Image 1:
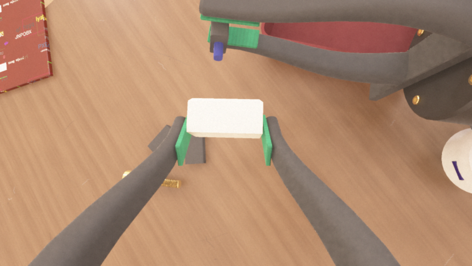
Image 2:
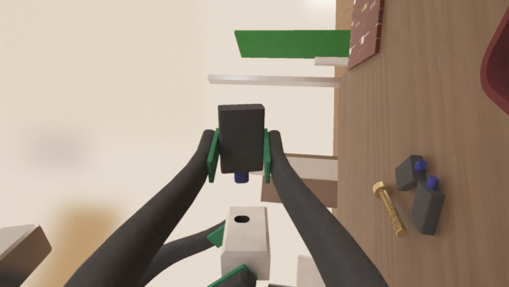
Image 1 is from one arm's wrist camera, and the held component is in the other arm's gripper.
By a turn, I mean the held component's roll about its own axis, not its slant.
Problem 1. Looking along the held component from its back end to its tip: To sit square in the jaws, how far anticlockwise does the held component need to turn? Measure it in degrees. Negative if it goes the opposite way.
-10

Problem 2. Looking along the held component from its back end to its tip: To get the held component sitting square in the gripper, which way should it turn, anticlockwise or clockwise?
Clockwise

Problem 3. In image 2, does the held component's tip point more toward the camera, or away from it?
Away
